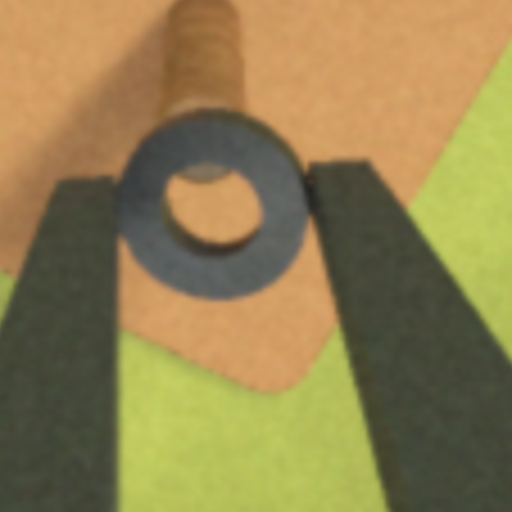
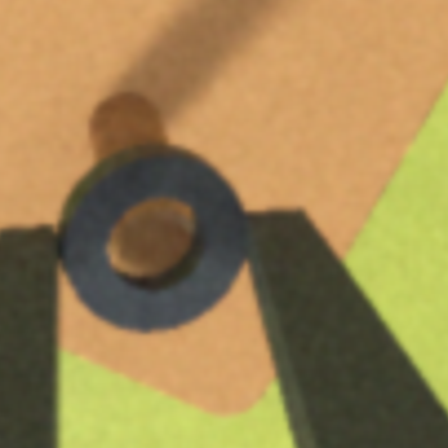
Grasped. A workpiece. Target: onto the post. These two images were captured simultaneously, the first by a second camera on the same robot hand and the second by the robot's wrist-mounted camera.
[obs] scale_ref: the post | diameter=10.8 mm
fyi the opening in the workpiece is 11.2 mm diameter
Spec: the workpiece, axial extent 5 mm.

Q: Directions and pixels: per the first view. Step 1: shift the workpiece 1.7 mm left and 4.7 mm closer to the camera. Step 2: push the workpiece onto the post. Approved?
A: No. Swing the workpiece's tail end 10° right, pivoting on its leading end. Then make that move, and slide it straight on.
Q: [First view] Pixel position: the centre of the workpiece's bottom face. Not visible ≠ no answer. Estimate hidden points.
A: (217, 196)
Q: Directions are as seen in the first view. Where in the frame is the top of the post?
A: (201, 143)
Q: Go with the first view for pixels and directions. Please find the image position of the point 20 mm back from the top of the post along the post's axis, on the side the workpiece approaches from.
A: (201, 212)
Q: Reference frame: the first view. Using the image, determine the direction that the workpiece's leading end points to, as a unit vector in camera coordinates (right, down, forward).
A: [0.19, -0.26, 0.95]
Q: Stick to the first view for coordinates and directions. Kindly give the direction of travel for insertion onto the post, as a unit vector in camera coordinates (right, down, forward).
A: [0.02, -0.26, 0.96]
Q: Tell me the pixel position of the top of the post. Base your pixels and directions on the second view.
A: (158, 253)
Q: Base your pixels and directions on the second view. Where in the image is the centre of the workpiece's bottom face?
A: (147, 230)
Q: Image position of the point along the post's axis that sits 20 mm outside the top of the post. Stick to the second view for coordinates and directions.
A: (177, 326)
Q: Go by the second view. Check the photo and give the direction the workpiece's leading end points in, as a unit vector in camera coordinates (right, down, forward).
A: [-0.24, -0.25, 0.94]
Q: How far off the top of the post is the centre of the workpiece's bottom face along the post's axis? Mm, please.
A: 4.3 mm
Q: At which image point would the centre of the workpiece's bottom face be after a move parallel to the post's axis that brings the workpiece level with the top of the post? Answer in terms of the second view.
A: (143, 216)
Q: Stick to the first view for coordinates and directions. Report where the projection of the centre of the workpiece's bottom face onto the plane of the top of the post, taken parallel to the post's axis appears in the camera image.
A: (217, 181)
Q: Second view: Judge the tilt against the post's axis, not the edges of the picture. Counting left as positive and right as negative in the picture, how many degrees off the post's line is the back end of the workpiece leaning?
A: -9°
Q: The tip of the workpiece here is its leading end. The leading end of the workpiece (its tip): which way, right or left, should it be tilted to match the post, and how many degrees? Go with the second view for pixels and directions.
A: Right, 9°
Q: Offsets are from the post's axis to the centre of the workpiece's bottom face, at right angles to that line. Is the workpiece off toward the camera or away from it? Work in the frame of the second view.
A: toward
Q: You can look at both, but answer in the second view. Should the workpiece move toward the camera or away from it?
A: away
